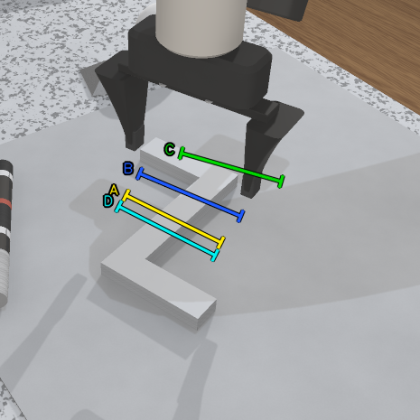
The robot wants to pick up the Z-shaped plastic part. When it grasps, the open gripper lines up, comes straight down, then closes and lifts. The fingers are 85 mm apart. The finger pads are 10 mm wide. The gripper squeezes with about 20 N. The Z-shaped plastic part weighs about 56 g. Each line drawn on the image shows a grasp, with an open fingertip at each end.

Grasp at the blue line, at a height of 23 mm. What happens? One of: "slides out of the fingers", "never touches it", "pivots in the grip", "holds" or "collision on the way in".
never touches it
